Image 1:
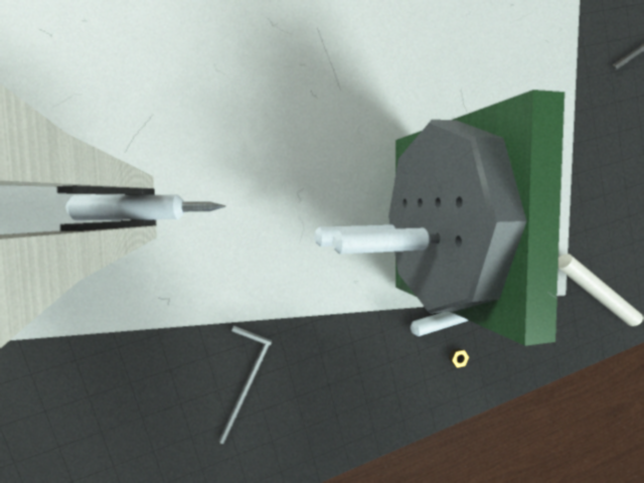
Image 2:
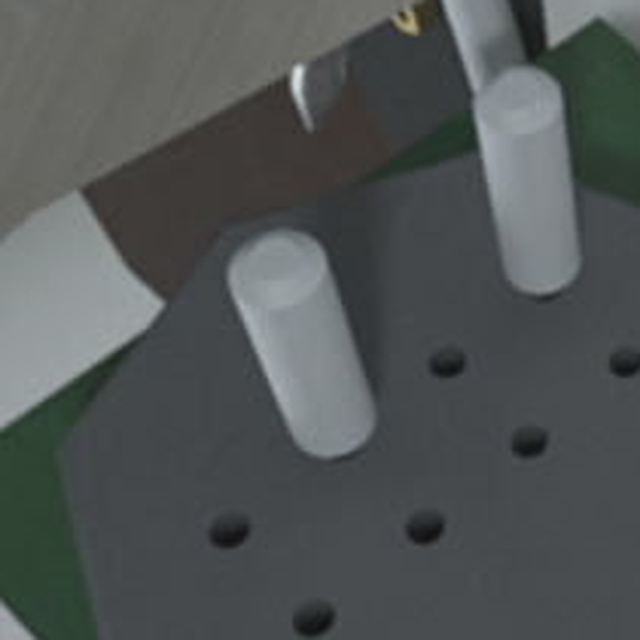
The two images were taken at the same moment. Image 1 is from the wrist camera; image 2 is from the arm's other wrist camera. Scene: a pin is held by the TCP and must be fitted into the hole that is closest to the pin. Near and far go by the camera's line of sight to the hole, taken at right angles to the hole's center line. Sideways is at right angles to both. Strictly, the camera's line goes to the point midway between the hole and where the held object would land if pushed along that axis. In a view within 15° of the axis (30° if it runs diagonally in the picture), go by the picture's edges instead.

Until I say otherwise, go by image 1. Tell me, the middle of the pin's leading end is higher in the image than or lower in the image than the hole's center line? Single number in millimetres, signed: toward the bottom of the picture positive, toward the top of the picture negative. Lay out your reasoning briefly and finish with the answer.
Tip at (225, 206), hole at (437, 202)
Gap along the axis ≈ 84.9 mm
Pushed straight in, it lands at (436, 202)
Its miss has a component of 0.2 px toward the bottom of the picture
Scale that way ≈ 2.43 px/mm
Offset = 0.2 / 2.43 = 0.1 mm
Answer: 0.1
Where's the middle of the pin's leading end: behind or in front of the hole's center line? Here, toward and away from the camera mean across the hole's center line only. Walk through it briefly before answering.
Image 1: tip at (225, 206), hole at (437, 202)
Image 2: tip at (313, 128), hole at (425, 527)
Let g be the gap along the axis, d the offset away from image 1's camera, and s the offset downward in image 1
s ≈ 0.1 mm
In image 1 it looks 73.2 mm out along the axis: 0.85 g + 0.52 d = 73.2
In image 2 it looks 1.0 mm across the axis (right is positive): 0.92 d - 0.39 s = 1.0
Solving: g = 85.4 mm, d = 1.1 mm
Answer: behind
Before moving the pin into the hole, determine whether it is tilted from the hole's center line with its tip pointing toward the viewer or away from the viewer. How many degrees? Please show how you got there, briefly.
If it were straight, the pin would be seen about 88° from end-on
It's seen about 103° from end-on
Its tail end leans 103 - 88 = 15° away from the viewer, so its tip points toward the viewer
Answer: toward, 15°
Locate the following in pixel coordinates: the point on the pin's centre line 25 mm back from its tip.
(155, 207)
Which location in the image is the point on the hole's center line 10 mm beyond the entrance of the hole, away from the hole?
(415, 202)
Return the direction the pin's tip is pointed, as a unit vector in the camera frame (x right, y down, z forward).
[1.00, -0.01, 0.01]
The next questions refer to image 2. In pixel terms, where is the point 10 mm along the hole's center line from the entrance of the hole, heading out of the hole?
(414, 493)
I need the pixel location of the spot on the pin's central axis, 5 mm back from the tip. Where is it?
(316, 87)
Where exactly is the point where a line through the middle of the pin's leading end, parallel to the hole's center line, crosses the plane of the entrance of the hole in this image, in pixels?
(433, 519)
